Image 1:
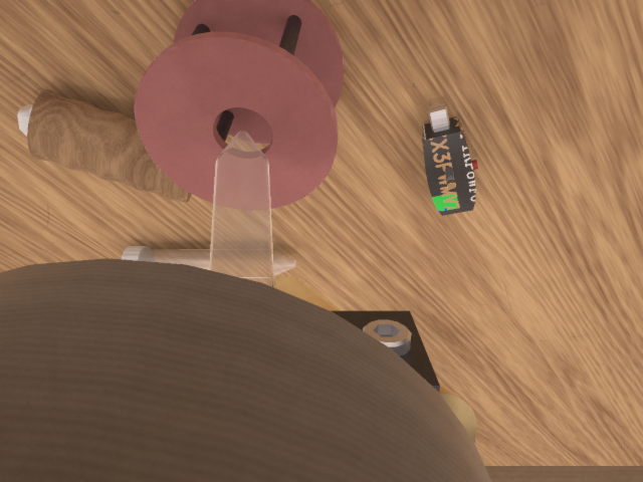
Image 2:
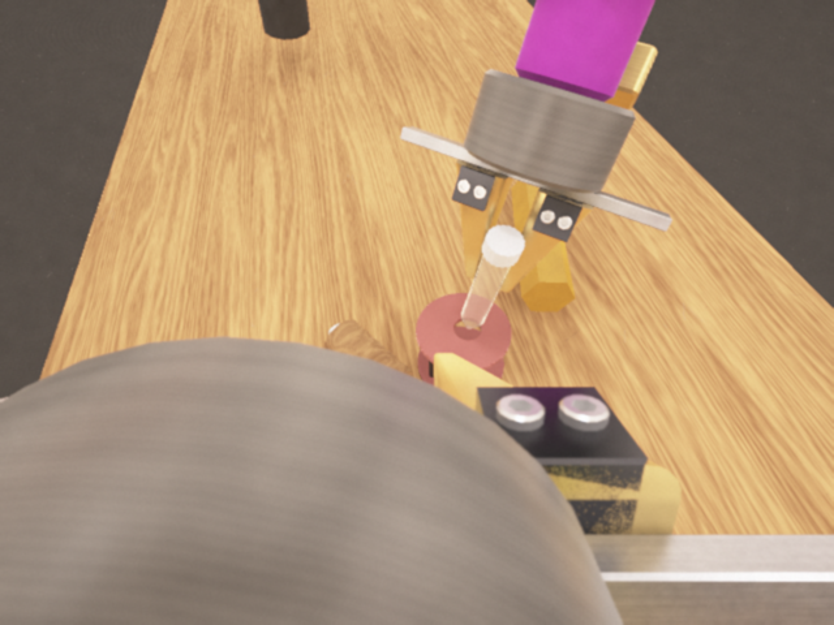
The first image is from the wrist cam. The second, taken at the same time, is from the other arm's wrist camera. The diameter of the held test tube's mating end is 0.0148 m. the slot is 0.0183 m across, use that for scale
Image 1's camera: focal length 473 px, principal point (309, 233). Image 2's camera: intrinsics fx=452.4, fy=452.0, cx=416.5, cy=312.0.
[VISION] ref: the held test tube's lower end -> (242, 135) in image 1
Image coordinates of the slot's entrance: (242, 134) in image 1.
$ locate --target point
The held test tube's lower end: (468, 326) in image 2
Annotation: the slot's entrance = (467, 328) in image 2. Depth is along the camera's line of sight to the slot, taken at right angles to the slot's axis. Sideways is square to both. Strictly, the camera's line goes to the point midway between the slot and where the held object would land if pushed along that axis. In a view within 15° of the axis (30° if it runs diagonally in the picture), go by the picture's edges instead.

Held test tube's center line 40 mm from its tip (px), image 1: (241, 242)
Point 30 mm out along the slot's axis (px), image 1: (220, 202)
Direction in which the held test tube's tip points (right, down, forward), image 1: [-0.08, -0.78, 0.62]
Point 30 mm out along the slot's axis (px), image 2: (470, 299)
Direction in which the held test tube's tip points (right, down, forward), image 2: [-0.09, 0.48, 0.87]
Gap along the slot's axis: 1.8 mm
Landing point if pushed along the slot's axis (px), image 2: (468, 328)
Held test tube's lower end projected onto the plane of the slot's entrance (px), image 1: (243, 132)

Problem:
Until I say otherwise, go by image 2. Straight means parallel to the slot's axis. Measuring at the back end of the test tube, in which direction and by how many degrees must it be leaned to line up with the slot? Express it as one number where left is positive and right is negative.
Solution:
+8°

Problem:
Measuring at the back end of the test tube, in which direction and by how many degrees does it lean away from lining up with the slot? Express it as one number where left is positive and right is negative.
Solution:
-8°

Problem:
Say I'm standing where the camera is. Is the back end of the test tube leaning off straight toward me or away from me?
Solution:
Toward

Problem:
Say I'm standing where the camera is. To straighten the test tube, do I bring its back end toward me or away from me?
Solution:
Away
